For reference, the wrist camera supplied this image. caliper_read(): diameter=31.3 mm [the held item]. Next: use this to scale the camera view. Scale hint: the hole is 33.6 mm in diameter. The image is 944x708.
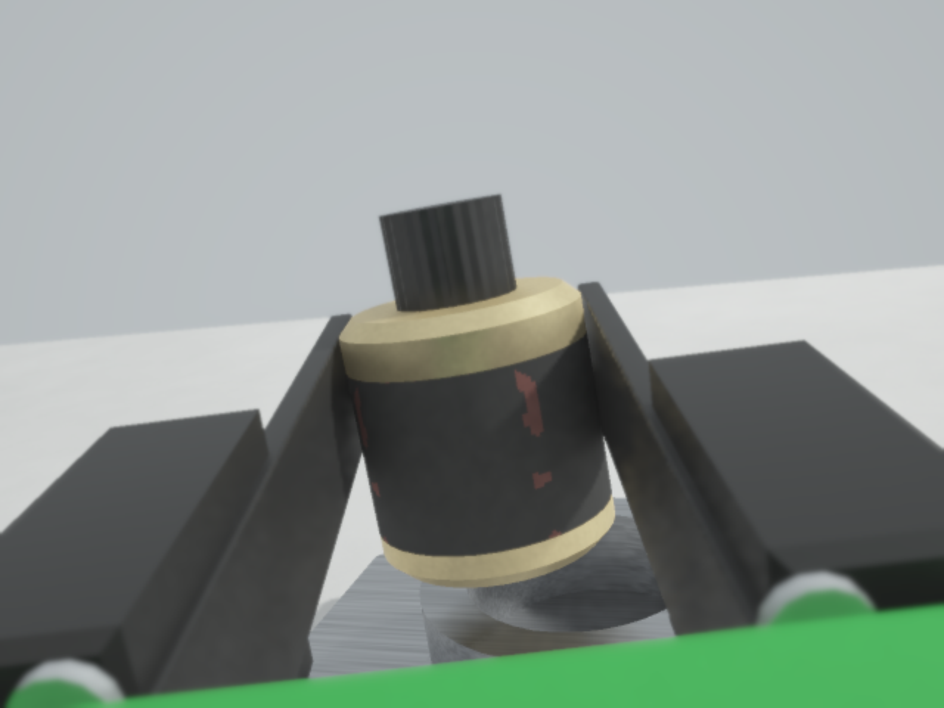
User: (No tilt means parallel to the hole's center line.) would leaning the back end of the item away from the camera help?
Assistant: no
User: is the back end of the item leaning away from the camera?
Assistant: yes
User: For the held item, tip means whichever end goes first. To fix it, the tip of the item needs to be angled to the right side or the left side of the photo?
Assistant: It needs to be angled to the left side.
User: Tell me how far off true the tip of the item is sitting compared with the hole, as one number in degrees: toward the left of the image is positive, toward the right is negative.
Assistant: -2°
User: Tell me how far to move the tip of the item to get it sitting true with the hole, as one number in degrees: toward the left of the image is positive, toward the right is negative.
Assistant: 2°
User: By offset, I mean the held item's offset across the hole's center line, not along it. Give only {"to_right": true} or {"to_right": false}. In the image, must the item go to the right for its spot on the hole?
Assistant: {"to_right": true}
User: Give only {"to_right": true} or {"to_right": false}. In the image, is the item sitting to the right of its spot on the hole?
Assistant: {"to_right": false}
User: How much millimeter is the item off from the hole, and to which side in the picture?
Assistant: 10.6 mm to the left
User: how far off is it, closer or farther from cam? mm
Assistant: closer, 6.1 mm
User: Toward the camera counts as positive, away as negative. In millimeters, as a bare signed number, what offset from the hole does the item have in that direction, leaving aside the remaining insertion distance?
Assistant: 6.1
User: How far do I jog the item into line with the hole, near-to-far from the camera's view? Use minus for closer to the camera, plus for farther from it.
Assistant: +6.1 mm
